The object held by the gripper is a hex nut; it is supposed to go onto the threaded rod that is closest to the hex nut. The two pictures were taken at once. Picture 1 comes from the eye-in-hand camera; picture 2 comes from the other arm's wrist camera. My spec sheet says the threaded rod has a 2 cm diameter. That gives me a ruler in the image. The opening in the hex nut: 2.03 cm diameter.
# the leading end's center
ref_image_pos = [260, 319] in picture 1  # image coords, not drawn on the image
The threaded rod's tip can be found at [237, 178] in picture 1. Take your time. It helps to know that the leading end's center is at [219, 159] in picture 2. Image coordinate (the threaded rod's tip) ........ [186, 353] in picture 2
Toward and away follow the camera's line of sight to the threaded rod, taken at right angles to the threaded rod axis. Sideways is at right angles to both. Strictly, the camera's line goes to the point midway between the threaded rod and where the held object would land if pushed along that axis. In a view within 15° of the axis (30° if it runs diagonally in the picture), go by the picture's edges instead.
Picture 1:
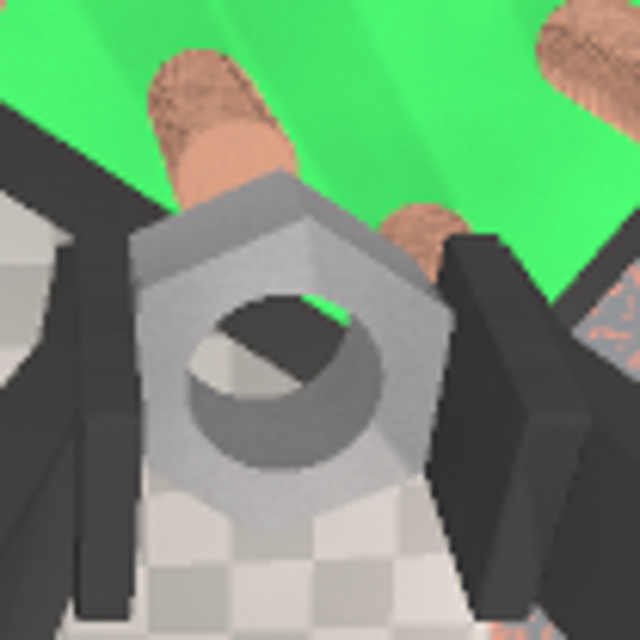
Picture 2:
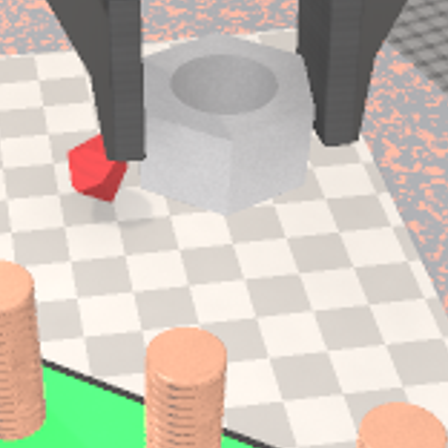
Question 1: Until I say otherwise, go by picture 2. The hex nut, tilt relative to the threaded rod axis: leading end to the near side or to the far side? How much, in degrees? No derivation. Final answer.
0°
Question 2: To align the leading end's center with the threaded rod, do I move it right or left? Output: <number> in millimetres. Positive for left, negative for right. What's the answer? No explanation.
5.2
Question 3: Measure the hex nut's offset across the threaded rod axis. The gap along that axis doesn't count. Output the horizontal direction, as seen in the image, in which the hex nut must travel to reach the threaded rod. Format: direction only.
left
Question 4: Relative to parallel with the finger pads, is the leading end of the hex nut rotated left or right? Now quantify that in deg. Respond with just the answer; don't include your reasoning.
1° left
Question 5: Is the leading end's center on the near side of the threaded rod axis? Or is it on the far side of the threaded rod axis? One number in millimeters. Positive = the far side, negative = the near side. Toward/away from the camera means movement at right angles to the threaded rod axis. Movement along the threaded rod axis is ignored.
0.7
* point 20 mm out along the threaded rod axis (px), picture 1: [258, 221]
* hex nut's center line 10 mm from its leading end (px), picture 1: [274, 356]
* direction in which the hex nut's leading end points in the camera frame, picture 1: [0.01, -0.33, 0.94]
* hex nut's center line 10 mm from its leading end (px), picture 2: [222, 115]
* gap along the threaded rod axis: 54.1 mm
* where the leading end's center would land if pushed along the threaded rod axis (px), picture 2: [208, 352]
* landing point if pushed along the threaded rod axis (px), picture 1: [202, 176]
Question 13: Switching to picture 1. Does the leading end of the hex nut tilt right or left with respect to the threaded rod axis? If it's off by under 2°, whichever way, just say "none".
none
